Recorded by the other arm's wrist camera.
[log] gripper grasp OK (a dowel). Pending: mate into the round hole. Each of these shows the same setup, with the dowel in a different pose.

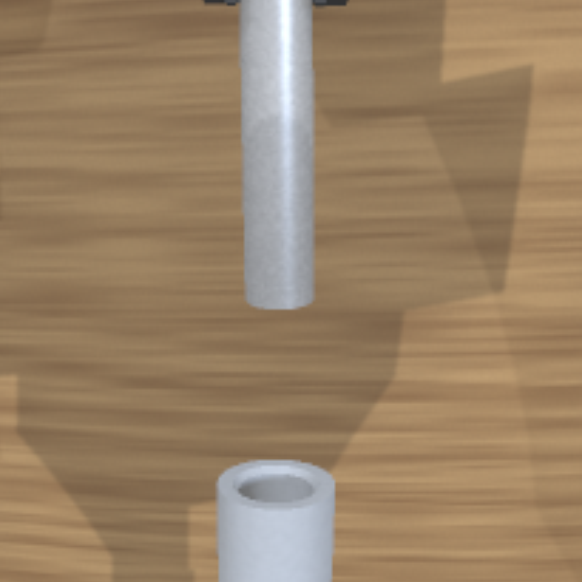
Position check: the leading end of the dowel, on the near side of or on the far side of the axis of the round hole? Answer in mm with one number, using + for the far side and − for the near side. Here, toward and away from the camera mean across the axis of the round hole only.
7.7
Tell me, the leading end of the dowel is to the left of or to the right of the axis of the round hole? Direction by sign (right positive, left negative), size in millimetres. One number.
0.1
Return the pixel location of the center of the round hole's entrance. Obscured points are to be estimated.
(276, 483)
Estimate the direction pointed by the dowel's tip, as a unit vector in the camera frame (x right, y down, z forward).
[0.01, 0.98, 0.20]
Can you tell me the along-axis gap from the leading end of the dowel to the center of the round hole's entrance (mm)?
17.0

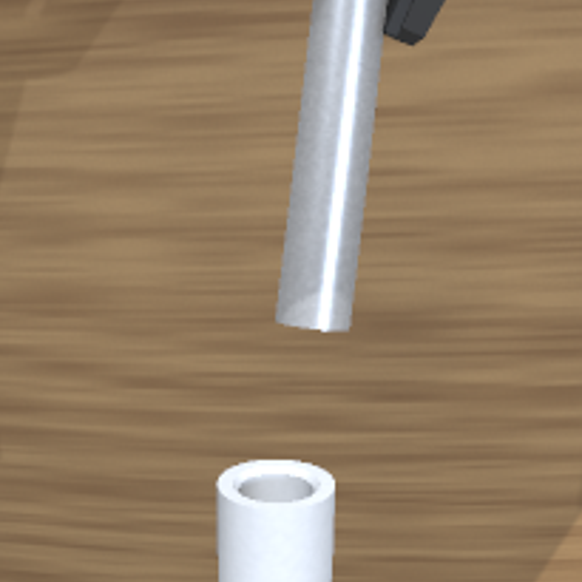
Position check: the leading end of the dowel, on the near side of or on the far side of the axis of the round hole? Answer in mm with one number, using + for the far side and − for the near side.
-1.4
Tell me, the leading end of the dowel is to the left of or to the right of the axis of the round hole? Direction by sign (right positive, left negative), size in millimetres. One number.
3.2
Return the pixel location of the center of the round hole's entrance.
(276, 483)
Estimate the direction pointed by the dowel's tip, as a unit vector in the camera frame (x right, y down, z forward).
[-0.12, 0.99, -0.05]
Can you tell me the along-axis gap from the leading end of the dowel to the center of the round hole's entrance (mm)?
17.1

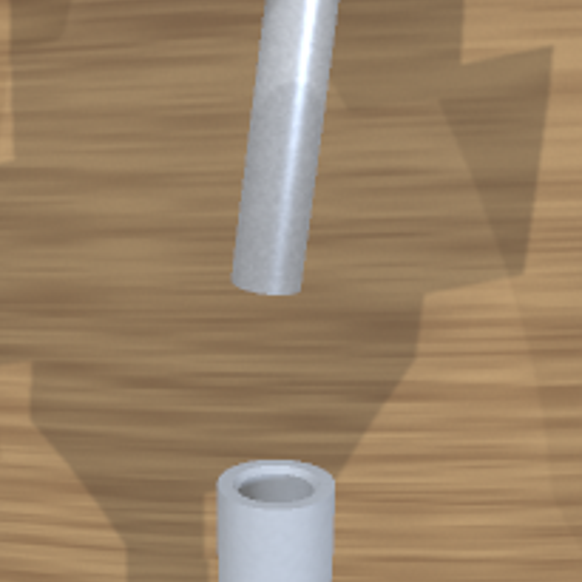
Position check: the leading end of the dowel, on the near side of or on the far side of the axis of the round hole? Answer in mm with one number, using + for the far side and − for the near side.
6.1
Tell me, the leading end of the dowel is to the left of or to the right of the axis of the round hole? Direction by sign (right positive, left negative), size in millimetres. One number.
-1.2
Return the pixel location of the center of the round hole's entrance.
(276, 483)
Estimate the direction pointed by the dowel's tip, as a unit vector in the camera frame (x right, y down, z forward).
[-0.12, 0.98, 0.15]
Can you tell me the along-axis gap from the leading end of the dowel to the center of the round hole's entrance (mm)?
18.8

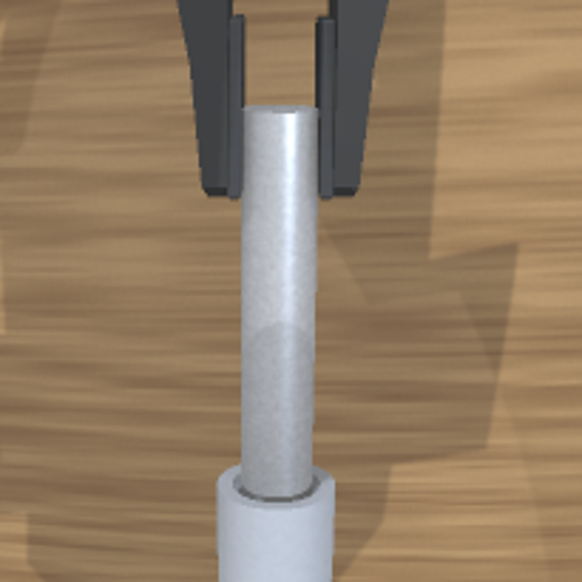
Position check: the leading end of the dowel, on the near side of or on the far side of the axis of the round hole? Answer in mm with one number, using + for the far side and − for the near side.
0.0
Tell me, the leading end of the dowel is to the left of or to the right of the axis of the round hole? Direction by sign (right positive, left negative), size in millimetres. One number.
0.0
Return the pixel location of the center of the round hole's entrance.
(276, 483)
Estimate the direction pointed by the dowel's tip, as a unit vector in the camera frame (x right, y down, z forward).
[-0.01, 0.99, 0.14]
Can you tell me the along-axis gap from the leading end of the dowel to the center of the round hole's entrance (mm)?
0.2

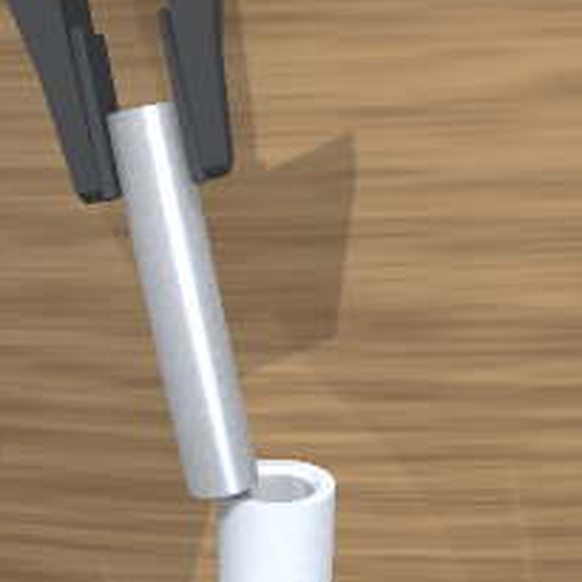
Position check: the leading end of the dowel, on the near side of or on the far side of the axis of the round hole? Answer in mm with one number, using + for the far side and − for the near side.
-2.4
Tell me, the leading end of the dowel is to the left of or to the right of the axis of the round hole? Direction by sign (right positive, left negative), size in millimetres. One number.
-5.1
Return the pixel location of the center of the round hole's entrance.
(276, 483)
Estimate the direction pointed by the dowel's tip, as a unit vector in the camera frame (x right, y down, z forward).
[0.20, 0.98, 0.03]
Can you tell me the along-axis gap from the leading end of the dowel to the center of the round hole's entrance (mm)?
1.0

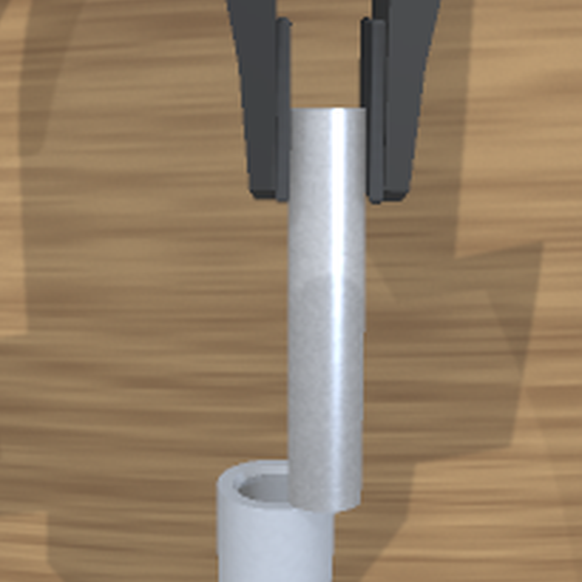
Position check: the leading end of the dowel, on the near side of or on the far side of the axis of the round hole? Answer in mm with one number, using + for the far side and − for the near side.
-4.4
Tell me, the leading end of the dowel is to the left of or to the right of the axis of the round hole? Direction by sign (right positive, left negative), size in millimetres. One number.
4.7
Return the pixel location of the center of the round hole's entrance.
(276, 483)
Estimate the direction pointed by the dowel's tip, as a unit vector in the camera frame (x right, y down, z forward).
[0.00, 1.00, 0.05]
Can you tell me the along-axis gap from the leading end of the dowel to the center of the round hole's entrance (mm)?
0.5
